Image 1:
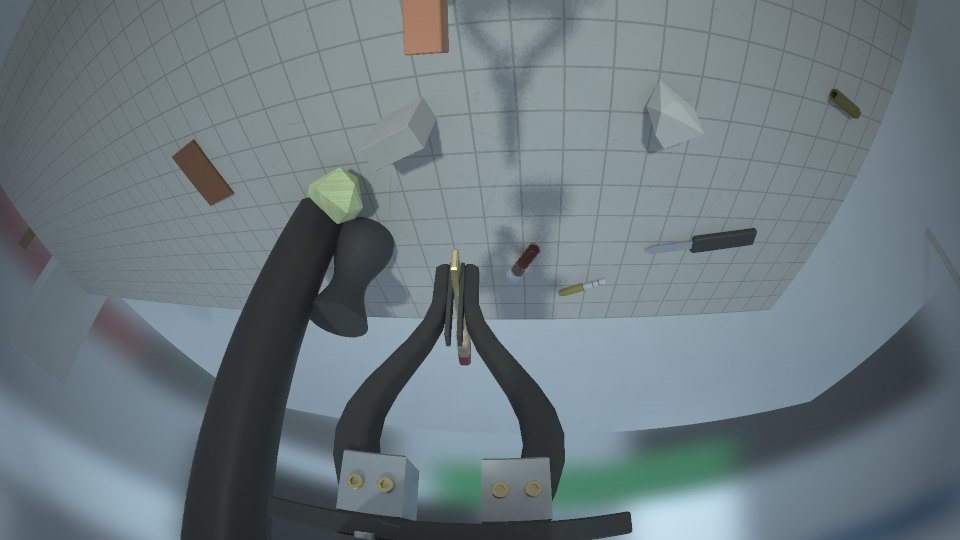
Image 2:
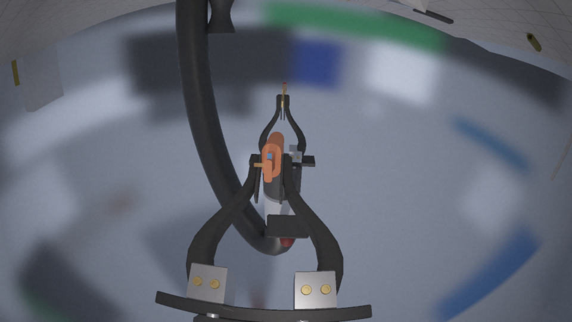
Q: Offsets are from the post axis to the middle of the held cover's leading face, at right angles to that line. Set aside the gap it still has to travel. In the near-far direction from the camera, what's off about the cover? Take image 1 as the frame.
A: It's too near the camera.
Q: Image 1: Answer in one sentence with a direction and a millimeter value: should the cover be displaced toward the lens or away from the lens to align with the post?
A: It should be displaced 7.1 mm away from the lens.
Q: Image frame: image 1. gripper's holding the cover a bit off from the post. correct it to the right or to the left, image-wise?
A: to the right
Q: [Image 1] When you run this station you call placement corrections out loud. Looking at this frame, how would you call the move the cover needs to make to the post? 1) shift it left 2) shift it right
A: 2
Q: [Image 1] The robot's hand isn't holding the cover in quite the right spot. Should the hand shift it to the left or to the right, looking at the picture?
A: It should shift it to the right.
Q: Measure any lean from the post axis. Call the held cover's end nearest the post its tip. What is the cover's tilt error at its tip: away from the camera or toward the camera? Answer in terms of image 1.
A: The tip is off by 18° toward the camera.
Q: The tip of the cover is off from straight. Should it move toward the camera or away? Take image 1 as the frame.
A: away
